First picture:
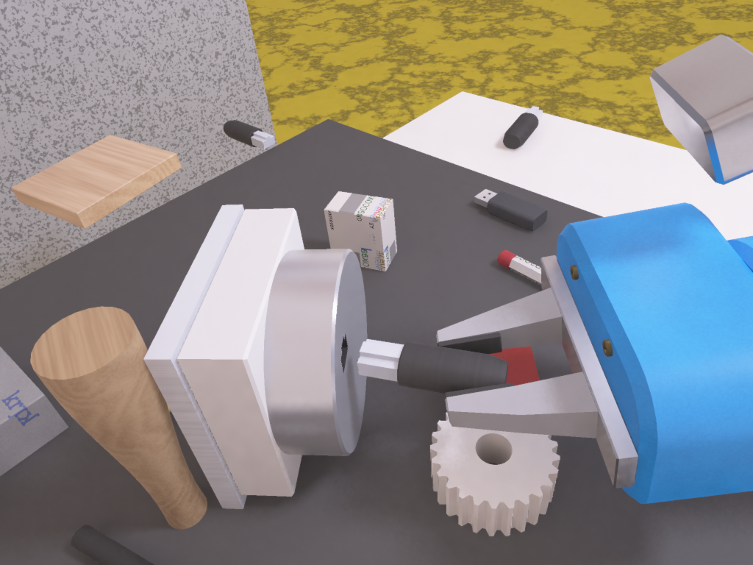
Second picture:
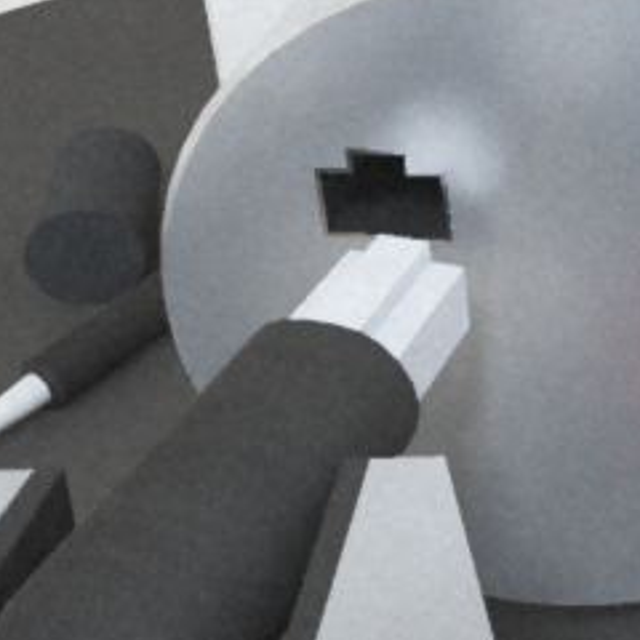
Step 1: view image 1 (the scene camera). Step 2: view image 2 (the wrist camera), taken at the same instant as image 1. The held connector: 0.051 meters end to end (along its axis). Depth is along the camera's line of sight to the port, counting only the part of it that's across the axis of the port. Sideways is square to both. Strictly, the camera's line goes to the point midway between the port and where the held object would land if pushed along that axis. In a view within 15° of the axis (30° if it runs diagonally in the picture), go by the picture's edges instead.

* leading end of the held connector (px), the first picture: [362, 356]
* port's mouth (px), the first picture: [344, 353]
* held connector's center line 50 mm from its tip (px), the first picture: [502, 380]
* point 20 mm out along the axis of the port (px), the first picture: [401, 353]
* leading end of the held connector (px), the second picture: [411, 286]
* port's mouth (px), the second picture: [383, 204]
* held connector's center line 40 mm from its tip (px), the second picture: [156, 614]
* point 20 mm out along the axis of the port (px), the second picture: [322, 329]
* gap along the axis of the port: 5.6 mm
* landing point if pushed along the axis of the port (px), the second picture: [424, 254]
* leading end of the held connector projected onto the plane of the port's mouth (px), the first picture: [347, 356]
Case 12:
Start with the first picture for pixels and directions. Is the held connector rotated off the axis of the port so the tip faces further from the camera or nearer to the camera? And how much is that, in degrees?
further, 8°
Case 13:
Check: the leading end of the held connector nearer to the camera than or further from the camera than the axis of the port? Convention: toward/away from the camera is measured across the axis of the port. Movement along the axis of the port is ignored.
further
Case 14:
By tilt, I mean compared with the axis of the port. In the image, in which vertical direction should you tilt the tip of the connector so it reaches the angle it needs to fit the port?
Down
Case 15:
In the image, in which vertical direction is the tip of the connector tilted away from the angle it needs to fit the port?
Up
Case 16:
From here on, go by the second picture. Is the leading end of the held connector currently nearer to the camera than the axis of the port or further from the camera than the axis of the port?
further
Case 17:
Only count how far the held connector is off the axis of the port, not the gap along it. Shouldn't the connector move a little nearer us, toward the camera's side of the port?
Yes
